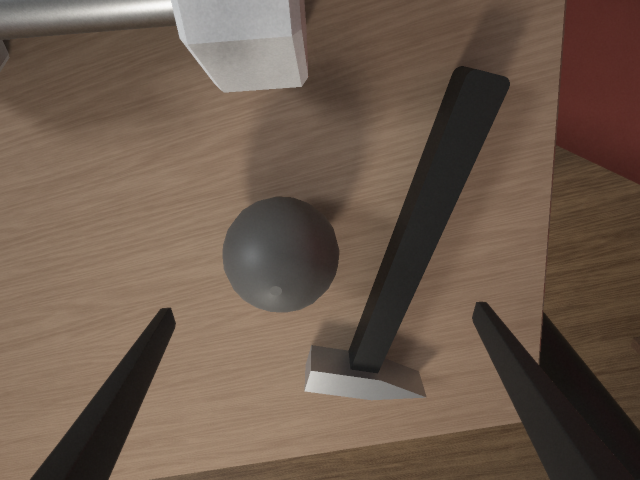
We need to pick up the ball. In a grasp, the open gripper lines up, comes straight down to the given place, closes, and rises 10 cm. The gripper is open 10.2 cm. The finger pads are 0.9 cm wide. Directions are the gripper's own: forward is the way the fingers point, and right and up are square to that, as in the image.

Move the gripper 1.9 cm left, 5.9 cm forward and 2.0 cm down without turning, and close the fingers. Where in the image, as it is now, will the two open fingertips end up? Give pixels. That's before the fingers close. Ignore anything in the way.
(186, 265) and (384, 261)

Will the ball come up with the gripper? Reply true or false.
true

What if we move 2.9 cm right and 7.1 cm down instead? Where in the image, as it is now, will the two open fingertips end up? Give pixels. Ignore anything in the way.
(276, 433) and (506, 429)

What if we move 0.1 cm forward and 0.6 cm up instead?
(170, 300) and (476, 294)

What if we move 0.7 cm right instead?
(194, 315) and (494, 309)

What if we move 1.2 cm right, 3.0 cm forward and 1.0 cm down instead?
(231, 283) and (469, 278)

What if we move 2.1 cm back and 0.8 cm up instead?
(140, 346) and (508, 340)

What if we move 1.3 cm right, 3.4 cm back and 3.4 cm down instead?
(201, 476) and (536, 471)
